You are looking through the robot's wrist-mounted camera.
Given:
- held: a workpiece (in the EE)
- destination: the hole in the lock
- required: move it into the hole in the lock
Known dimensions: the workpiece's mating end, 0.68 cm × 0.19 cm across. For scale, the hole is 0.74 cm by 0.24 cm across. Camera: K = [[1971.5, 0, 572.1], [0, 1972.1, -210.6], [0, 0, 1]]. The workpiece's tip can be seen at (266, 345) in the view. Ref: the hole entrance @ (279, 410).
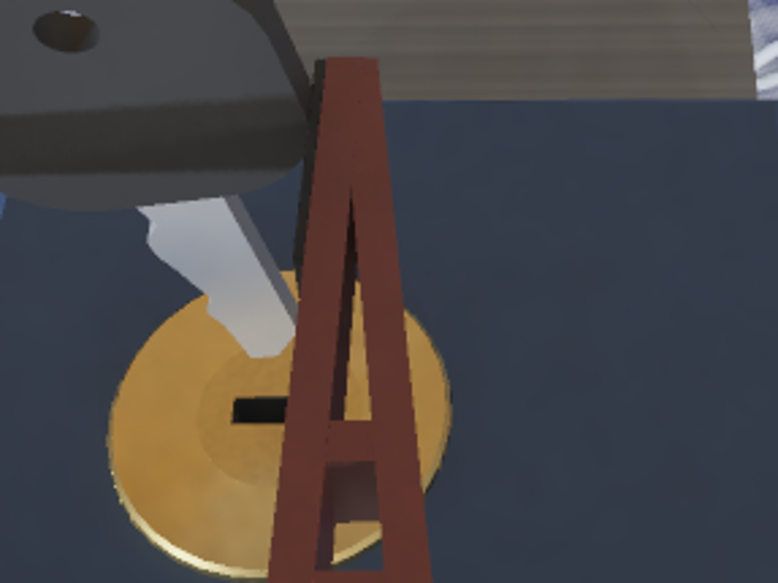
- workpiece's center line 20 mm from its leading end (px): (178, 195)
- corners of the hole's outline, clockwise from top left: (234, 397), (328, 396), (325, 424), (230, 425)
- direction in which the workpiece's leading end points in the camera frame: [0.19, 0.70, 0.69]
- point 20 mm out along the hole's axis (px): (252, 260)
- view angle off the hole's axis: 32 degrees
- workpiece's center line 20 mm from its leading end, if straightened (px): (236, 180)
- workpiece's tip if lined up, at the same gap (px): (266, 338)
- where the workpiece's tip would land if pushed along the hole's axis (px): (279, 417)

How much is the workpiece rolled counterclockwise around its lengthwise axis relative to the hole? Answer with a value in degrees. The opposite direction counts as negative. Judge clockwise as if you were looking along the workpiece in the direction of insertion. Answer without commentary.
0

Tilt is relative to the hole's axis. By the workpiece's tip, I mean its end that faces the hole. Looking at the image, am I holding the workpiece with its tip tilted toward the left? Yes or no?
No
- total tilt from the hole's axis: 11 degrees
